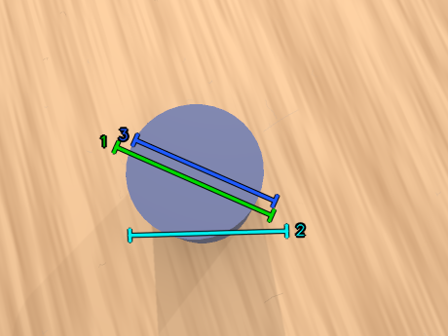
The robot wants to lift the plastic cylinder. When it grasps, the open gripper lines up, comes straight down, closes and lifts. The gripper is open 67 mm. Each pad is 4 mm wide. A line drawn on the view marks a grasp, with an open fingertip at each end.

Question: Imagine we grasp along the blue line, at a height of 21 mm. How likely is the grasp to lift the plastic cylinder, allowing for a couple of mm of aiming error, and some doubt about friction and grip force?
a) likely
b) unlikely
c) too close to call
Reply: a
